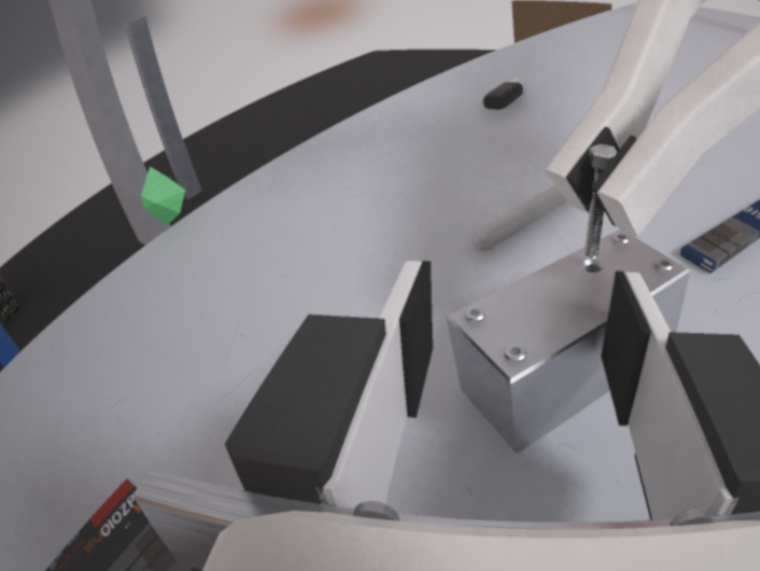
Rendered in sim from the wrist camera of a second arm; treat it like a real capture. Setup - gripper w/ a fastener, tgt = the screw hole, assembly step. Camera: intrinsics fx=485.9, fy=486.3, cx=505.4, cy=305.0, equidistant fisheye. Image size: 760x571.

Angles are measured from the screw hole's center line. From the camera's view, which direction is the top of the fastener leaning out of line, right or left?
Right

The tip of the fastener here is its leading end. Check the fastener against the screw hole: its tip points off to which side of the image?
Left

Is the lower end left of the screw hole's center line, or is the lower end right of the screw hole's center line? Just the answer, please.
Left

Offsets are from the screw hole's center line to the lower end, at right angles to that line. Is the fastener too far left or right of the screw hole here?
left

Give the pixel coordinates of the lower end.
(591, 254)

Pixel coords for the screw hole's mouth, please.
(592, 265)

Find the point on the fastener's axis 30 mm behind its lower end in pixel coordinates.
(603, 157)

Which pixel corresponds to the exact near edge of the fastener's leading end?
(590, 258)

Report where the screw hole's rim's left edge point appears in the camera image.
(585, 265)

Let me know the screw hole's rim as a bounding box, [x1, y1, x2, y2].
[585, 261, 600, 270]

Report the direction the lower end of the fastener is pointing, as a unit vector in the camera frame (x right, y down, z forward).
[0.00, 0.71, 0.71]

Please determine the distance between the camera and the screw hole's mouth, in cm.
13.6 cm

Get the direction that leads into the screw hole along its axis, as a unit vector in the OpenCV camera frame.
[0.06, 0.75, 0.66]

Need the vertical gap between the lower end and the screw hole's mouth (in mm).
3.5 mm

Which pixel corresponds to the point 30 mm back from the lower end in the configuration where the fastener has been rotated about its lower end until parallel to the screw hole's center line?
(595, 153)

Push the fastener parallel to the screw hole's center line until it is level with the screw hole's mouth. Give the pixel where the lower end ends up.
(590, 264)
